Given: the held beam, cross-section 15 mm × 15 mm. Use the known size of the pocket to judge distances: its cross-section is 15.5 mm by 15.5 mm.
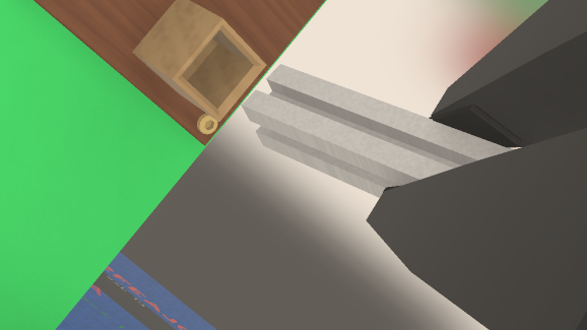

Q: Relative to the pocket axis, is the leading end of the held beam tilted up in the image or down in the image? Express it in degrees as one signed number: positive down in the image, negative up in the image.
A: +7
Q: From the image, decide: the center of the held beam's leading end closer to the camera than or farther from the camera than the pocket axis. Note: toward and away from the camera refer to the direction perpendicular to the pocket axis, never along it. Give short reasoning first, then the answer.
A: Leading end at (271, 105), pocket at (221, 71)
Gap along the axis ≈ 20.5 mm
Pushed straight in, it lands at (228, 78)
Its miss has a component of 9.9 px farther from the camera
Scale that way ≈ 3.1 px/mm
Offset = 9.9 / 3.1 = 3.2 mm
=> Farther
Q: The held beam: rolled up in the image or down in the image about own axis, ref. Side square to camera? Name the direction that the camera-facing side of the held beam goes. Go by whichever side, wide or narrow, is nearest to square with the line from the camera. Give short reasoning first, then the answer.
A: Across its leading end, its midline runs from (252, 126) to (290, 85)
Square to the camera, that would run from (260, 133) to (282, 77)
So it's rolled about 31° up in the image
=> Up
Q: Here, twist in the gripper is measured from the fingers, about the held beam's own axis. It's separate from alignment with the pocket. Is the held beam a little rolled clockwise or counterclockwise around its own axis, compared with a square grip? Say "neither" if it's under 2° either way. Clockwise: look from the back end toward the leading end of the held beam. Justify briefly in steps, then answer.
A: Across its leading end, its midline runs from (252, 126) to (290, 85)
Square in the fingers, that would run from (255, 130) to (287, 81)
So it's rolled about 13° clockwise
=> Clockwise
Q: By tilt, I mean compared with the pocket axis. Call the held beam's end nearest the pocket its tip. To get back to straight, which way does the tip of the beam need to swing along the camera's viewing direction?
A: Away from the camera
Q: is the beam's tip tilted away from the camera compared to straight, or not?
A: no
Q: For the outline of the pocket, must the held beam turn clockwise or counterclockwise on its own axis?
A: Counterclockwise
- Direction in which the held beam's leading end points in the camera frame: [-0.76, -0.36, 0.55]
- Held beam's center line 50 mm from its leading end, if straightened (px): (403, 187)
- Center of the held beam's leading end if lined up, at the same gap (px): (264, 98)
